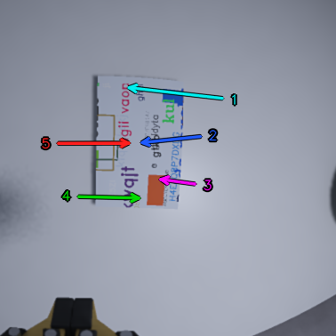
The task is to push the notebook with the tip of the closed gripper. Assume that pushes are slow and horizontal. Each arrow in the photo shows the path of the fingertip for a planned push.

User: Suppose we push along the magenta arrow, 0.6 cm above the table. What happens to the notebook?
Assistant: It slides, and turns clockwise by about 15° (seen from above).

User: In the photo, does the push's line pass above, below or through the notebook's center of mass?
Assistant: Below it

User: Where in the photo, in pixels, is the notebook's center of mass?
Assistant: (139, 142)

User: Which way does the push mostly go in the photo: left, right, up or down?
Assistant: left

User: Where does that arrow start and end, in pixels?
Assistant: From (194, 183) to (161, 179)
